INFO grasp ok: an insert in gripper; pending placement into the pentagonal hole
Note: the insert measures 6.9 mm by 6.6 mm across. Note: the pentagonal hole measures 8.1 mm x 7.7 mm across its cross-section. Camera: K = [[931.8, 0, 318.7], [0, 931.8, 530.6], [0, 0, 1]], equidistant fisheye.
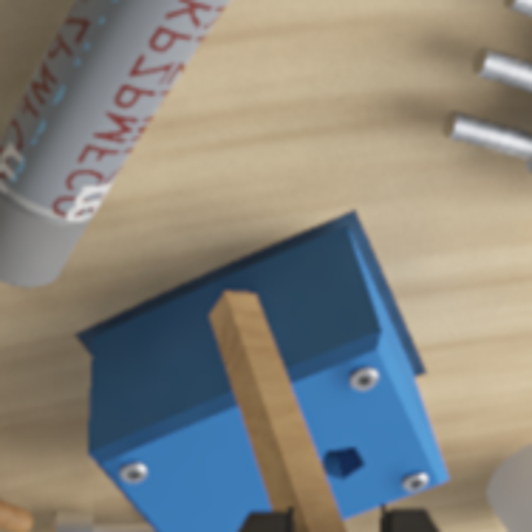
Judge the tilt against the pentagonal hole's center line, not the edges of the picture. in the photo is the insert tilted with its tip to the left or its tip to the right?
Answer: left
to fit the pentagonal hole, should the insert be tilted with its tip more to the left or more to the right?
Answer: right
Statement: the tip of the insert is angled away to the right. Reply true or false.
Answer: false
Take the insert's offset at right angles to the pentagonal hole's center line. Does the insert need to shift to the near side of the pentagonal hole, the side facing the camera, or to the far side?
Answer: far
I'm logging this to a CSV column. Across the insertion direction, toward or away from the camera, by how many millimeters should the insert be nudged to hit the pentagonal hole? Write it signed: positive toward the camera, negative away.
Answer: -37.4
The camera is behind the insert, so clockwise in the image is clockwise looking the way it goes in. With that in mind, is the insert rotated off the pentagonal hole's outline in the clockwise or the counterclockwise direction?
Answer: It's rotated off in the clockwise direction.
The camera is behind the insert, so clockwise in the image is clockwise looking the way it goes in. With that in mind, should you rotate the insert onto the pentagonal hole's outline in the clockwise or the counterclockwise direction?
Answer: Rotate it in the counterclockwise direction.
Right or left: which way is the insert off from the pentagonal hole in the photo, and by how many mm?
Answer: Left, 11.3 mm
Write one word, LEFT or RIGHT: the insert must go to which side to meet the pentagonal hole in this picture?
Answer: RIGHT
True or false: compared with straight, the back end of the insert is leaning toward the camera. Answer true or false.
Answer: false
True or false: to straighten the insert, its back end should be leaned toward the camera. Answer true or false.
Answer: true
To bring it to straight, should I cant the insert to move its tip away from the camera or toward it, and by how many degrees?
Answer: Tip away from the camera, 2.3°
